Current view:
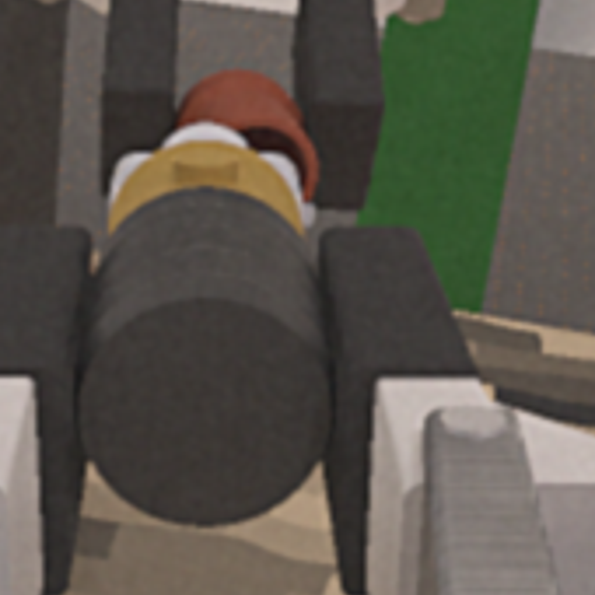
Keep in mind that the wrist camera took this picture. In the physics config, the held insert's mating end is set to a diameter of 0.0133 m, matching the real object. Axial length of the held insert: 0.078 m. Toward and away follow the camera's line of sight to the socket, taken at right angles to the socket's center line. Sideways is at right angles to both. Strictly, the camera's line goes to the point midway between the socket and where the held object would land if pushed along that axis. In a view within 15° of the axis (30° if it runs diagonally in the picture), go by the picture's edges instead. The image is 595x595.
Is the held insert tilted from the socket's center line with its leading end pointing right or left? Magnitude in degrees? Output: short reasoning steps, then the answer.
Leading end at [205, 172]
50 mm back along its center line: [205, 303]
If it were straight, that would be at [263, 304]
The difference has a component of 51.5 px left
At about 9.74 px/mm, that's 51.5 / 9.74 = 5.3 mm
Its tail end leans asin(5.3 / 50) = 6° that way, so its leading end points right
Answer: right, 6 degrees

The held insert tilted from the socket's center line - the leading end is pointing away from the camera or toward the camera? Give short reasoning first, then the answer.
Leading end at [205, 172]
50 mm back along its center line: [205, 303]
If it were straight, that would be at [263, 304]
The difference has a component of 25.7 px toward the camera
At about 9.03 px/mm, that's 25.7 / 9.03 = 2.8 mm
Its tail end leans asin(2.8 / 50) = 3° that way, so its leading end points away from the camera
Answer: away

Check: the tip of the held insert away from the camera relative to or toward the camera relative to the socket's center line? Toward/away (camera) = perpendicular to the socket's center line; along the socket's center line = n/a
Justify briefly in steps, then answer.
Leading end at [205, 172], socket at [258, 174]
Gap along the axis ≈ 0.9 mm
Pushed straight in, it lands at [204, 170]
Its miss has a component of 28.2 px toward the camera
Scale that way ≈ 7.15 px/mm
Offset = 28.2 / 7.15 = 3.9 mm
Answer: toward

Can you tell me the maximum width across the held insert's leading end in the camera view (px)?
94 px

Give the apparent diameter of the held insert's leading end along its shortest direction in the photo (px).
91 px

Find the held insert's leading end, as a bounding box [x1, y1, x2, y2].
[158, 126, 252, 217]

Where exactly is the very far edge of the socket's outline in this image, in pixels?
[279, 217]

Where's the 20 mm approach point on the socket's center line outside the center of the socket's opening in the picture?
[282, 219]

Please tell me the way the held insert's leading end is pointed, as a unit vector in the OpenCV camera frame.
[0.00, -0.38, 0.92]

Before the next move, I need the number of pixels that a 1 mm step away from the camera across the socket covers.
7.1

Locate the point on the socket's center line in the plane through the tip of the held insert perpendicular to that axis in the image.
[259, 176]

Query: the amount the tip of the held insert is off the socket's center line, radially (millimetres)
7.3 mm
